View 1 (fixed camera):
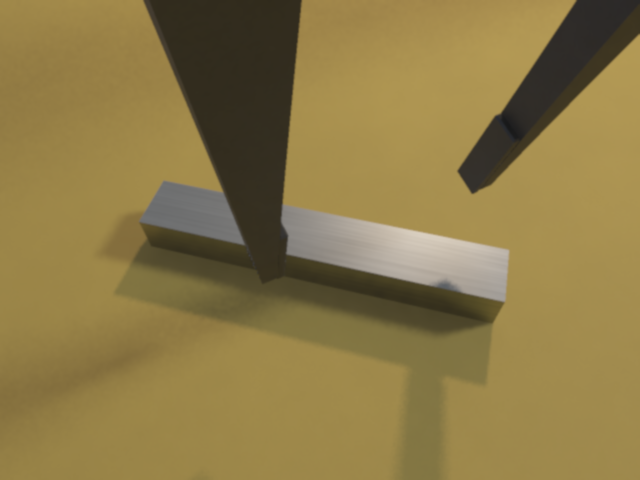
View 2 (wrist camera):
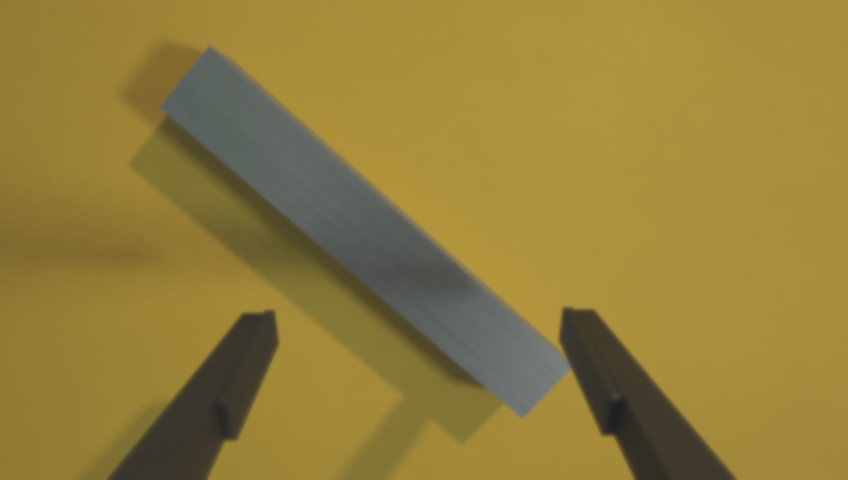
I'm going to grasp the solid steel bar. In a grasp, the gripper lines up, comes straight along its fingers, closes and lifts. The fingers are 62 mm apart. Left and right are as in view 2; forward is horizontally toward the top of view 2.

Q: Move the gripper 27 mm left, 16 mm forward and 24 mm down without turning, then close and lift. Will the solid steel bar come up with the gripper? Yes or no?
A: No

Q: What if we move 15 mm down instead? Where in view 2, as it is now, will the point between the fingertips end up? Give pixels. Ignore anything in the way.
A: [419, 306]

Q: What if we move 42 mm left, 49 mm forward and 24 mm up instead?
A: [153, 70]

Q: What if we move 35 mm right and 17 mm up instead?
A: [604, 352]
